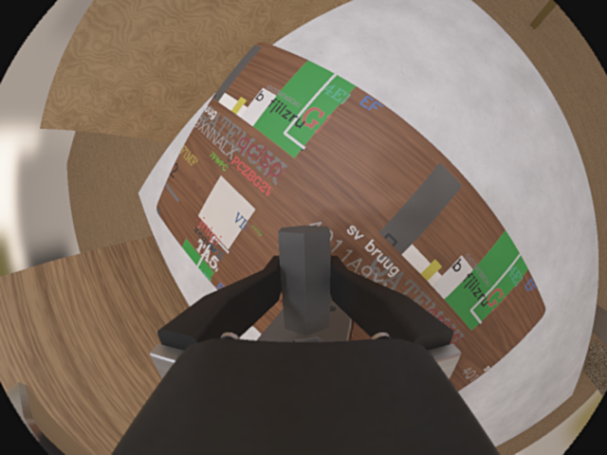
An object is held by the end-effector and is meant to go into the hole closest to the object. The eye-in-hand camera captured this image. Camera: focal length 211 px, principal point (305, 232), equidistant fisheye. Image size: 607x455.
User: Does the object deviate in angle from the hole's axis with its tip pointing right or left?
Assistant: right
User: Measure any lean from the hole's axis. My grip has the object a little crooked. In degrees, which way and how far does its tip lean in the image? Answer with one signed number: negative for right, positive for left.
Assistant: -2°
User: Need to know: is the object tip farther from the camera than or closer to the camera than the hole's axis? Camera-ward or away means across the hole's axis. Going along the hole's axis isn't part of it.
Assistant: farther
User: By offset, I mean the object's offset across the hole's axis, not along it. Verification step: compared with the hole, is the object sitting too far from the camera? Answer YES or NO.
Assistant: YES
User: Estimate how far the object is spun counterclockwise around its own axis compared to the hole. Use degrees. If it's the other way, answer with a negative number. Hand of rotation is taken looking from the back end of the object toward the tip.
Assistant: 17
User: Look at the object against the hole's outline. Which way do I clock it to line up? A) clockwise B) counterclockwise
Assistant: A
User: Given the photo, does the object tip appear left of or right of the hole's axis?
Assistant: left
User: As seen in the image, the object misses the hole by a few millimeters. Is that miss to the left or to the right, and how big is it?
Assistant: To the left, 3 mm
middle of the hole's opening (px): (310, 350)
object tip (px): (307, 321)
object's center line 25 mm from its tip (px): (306, 290)
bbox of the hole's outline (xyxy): [287, 337, 332, 366]
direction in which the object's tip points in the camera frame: [0.03, 0.99, 0.16]
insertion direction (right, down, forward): [0.00, 0.99, 0.17]
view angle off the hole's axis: 48°
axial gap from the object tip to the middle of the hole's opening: 23 mm
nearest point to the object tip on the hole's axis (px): (310, 326)
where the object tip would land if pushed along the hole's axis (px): (306, 345)
